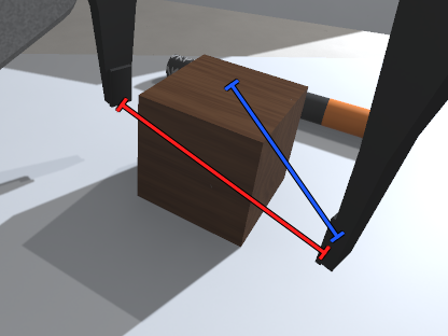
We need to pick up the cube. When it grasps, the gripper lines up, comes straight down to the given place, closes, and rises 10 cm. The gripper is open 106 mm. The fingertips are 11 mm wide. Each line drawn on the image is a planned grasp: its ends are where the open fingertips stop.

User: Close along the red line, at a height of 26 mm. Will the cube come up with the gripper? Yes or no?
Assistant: Yes
